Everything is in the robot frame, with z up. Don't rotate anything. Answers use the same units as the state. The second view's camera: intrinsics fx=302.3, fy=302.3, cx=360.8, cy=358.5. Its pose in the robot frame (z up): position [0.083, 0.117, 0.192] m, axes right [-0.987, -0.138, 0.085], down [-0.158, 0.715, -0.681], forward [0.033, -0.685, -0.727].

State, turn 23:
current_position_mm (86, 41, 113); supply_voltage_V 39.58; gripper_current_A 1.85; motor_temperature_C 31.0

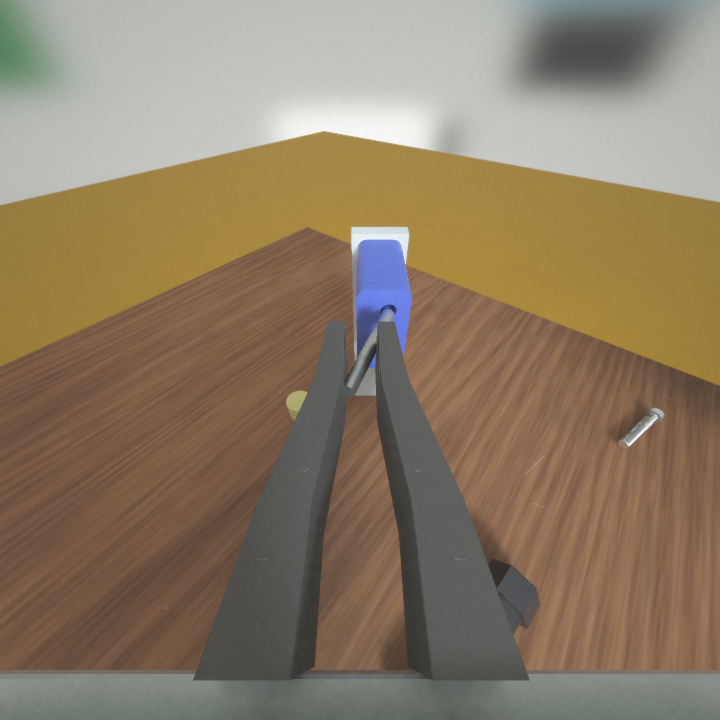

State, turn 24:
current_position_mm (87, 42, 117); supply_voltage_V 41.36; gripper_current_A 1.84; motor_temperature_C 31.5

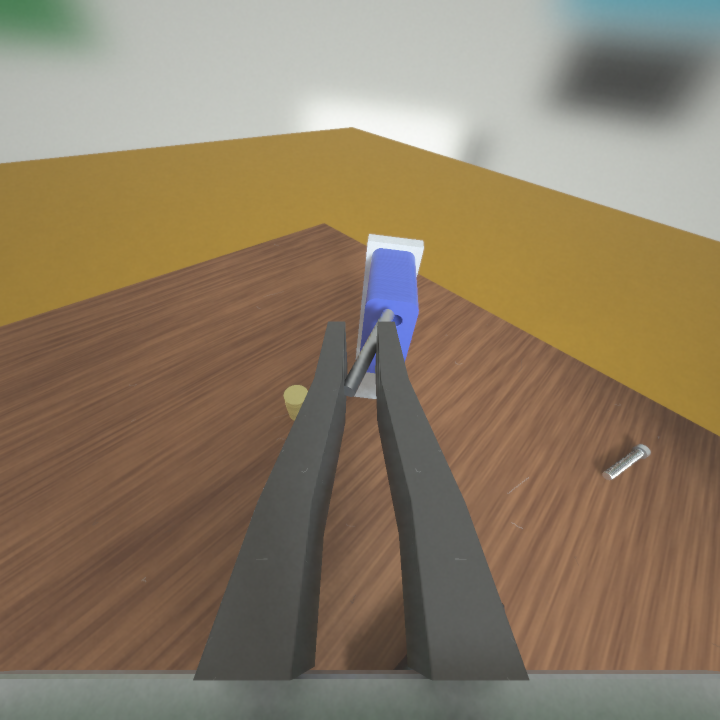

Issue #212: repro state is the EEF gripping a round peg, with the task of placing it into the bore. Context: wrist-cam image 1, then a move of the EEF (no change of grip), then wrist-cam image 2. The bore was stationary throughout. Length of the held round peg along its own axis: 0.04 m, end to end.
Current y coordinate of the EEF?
42 mm
